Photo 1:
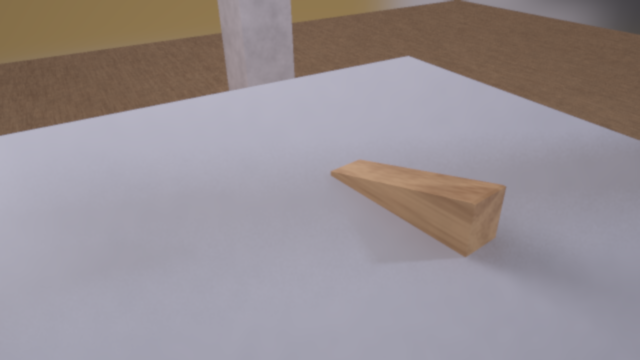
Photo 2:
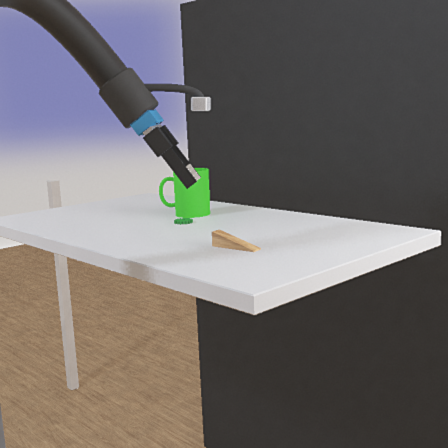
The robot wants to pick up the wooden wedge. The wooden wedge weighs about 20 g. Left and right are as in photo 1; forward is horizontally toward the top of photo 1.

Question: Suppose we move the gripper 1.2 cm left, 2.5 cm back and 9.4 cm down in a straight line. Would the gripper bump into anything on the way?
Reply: No
